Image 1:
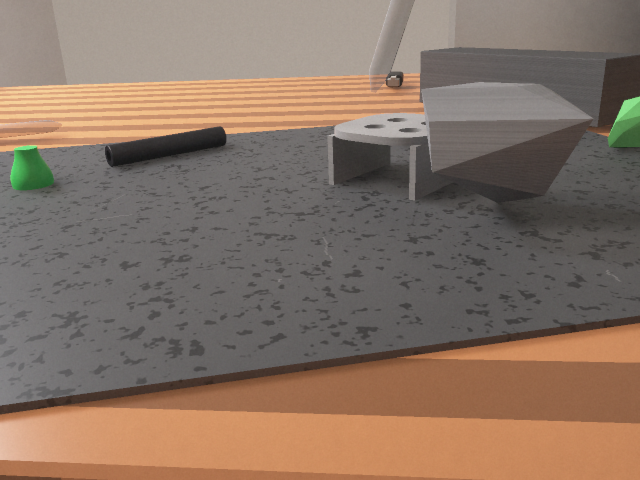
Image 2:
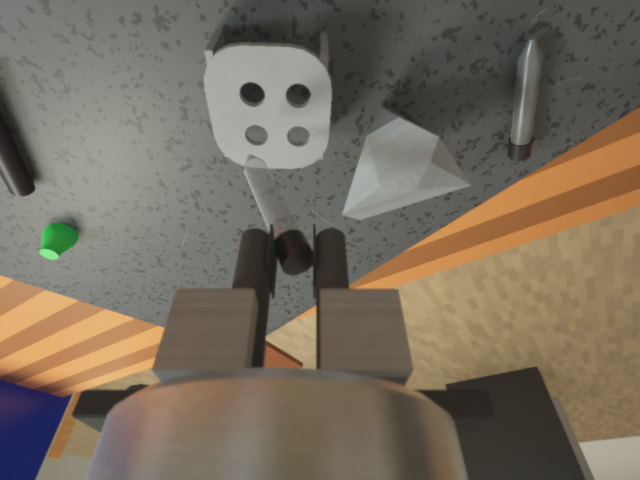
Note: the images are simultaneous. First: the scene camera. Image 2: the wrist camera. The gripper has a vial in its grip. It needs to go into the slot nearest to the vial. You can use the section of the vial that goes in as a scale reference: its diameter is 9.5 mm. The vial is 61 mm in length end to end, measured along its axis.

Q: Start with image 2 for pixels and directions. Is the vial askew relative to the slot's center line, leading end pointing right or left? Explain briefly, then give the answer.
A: Leading end at [250, 156]
50 mm back along its center line: [287, 238]
If it were straight, that would be at [231, 246]
The difference has a component of 52.9 px right
At about 3.02 px/mm, that's 52.9 / 3.02 = 17.5 mm
Its rear end leans asin(17.5 / 50) = 20° that way, so its leading end points left
Final answer: Left
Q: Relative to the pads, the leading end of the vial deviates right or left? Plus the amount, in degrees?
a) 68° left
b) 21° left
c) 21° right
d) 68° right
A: b
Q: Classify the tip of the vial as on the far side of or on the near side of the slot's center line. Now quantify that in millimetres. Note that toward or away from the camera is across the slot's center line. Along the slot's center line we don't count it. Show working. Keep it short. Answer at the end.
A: Image 2: leading end at [250, 156], slot at [256, 135]
Image 1: leading end at [373, 91], slot at [375, 126]
Let g be the gap along the axis, d the offset away from image 2's camera, and s the offset to the right in image 2
s ≈ -1.0 mm
In image 2 it looks 9.1 mm out along the axis: 0.54 g + 0.84 d = 9.1
In image 1 it looks 15.8 mm out along the axis: 0.98 g - 0.12 d - 0.14 s = 15.8
Solving: g = 16.0 mm, d = 0.5 mm
Final answer: 0.5 mm to the far side
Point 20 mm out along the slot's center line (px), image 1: [375, 82]
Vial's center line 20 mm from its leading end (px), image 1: [386, 49]
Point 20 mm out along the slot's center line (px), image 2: [251, 162]
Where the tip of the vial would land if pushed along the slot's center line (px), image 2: [254, 135]
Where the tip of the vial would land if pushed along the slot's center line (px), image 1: [373, 126]
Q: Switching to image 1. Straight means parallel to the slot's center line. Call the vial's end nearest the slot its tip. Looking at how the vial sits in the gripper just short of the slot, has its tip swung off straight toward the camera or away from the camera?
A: Its tip has swung 12° away from the camera.
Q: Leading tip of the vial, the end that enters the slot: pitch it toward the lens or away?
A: Toward the lens
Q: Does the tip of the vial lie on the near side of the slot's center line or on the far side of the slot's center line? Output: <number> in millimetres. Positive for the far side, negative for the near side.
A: 0.5
